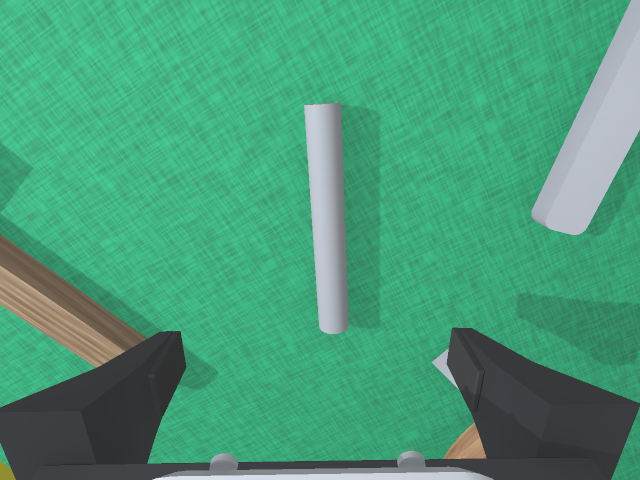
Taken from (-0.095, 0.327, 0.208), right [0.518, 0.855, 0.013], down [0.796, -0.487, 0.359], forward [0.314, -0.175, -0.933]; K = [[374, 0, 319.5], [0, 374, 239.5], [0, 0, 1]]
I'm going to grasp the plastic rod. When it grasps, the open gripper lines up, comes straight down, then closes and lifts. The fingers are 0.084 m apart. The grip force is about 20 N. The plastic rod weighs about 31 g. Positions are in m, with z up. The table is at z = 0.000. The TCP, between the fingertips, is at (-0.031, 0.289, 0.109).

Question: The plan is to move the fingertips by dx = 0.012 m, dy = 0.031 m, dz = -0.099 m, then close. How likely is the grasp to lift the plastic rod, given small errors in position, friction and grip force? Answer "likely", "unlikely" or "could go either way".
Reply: could go either way
